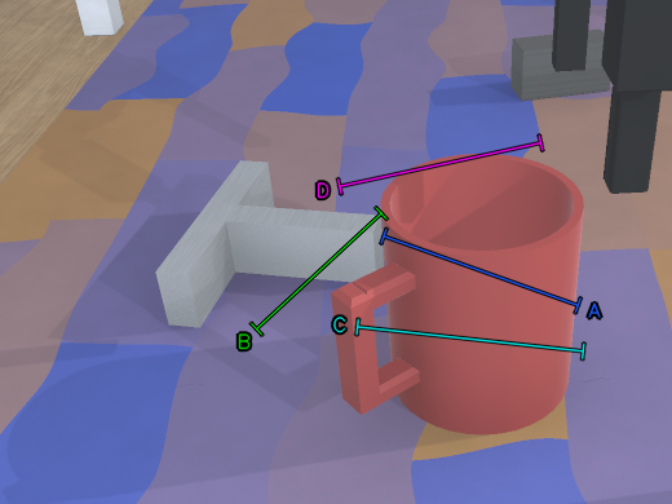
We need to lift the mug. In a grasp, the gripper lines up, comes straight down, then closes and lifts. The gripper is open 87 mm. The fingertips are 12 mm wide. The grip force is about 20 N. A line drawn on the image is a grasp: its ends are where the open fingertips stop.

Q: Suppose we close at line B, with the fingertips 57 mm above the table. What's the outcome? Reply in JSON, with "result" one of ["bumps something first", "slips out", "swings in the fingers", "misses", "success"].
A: {"result": "misses"}
